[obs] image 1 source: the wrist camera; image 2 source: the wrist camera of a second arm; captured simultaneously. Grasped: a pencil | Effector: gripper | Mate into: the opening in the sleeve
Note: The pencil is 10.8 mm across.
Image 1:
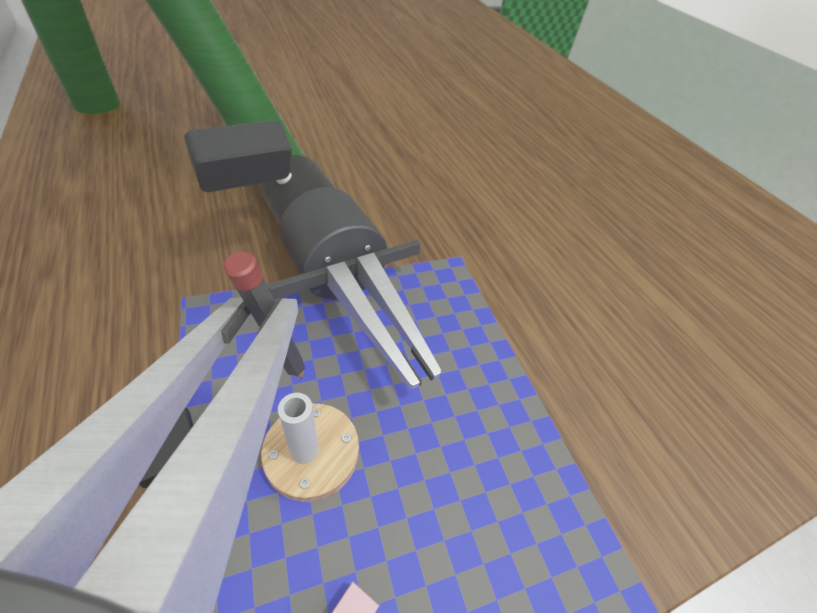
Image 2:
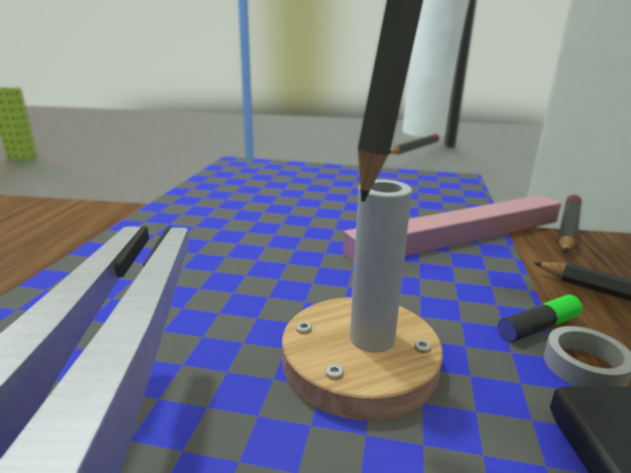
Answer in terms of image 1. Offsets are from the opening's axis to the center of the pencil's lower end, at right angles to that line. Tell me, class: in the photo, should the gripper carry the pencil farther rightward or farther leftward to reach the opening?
It should carry it farther leftward.
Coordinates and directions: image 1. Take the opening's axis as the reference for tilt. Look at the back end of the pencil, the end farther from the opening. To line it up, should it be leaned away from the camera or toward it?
Away
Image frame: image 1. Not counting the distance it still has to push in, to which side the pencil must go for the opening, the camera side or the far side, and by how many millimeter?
To the camera side, 17 mm.
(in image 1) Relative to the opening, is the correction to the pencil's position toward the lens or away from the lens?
Toward the lens
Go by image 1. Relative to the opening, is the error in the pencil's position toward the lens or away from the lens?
Away from the lens
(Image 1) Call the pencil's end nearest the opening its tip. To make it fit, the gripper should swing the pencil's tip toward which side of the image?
Left
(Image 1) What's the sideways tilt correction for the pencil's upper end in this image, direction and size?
Right, 7°
